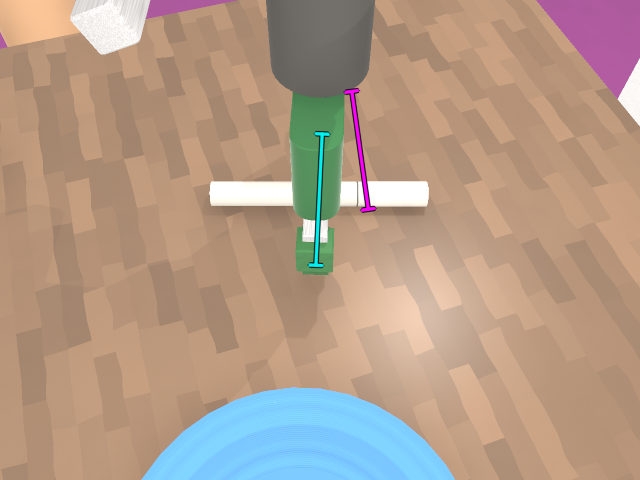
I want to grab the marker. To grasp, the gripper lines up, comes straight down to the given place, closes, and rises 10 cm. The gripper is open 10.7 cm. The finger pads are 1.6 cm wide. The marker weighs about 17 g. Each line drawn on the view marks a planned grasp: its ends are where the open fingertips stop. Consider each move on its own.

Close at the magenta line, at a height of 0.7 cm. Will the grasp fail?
No.

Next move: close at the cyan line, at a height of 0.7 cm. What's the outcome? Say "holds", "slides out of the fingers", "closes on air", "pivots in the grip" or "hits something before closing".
holds
